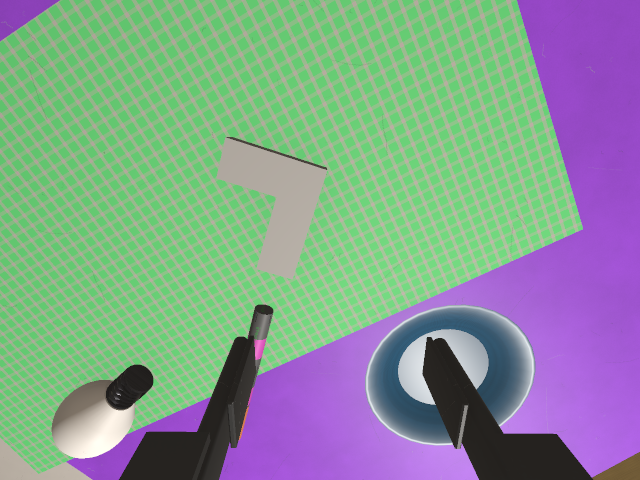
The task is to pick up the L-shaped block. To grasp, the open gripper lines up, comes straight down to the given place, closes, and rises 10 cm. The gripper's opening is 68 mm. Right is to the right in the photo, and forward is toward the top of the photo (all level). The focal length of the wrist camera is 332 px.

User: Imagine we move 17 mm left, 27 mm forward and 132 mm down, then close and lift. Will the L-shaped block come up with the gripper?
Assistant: Yes.
